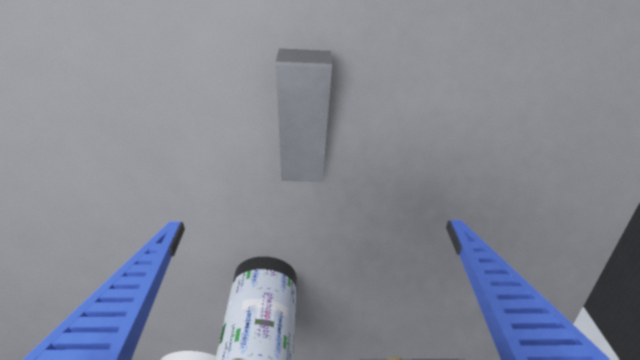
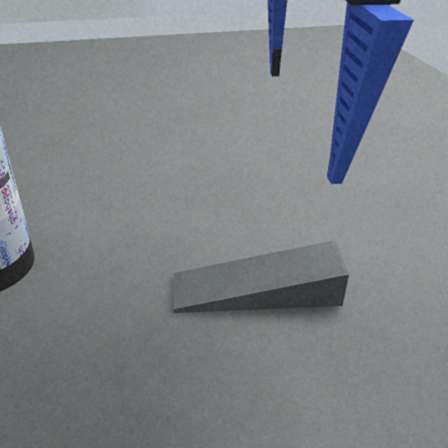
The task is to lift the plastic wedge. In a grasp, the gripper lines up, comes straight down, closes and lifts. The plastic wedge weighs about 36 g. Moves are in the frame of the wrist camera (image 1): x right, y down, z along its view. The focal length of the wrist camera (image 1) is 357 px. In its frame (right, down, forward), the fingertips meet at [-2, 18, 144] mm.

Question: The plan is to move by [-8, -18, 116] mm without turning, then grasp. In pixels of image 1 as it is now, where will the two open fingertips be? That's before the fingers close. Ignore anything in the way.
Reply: [234, 180] and [379, 180]

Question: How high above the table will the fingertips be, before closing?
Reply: 9 mm

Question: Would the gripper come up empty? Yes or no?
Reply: Yes
